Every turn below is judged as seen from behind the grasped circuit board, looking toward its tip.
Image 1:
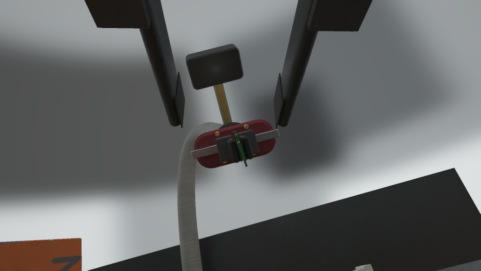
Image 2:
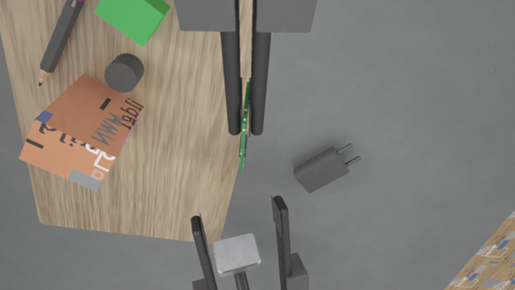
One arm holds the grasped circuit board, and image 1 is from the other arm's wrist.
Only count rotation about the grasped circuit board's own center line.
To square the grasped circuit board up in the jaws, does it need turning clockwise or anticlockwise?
anticlockwise
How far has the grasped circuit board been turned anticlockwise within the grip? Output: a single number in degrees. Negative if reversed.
-4.8
